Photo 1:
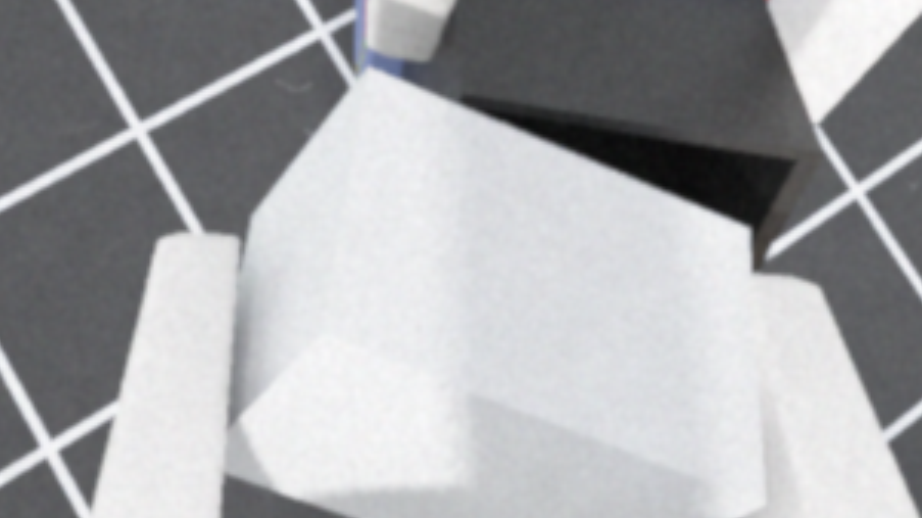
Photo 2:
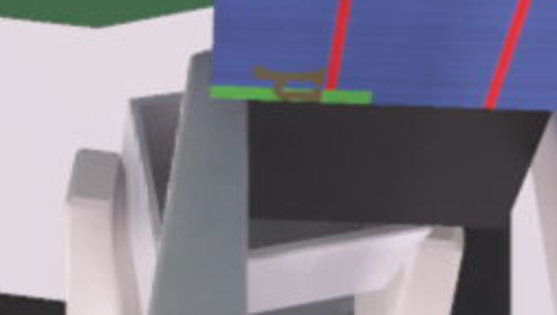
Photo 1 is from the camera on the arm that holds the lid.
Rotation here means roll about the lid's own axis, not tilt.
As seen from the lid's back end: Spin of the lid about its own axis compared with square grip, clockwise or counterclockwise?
Clockwise
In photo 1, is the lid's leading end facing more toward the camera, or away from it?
Away
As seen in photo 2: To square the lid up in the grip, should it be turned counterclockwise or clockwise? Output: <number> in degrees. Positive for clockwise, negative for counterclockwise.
19
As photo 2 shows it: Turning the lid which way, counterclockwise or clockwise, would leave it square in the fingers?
Clockwise
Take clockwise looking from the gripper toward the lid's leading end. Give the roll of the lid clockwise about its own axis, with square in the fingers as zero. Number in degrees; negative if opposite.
19
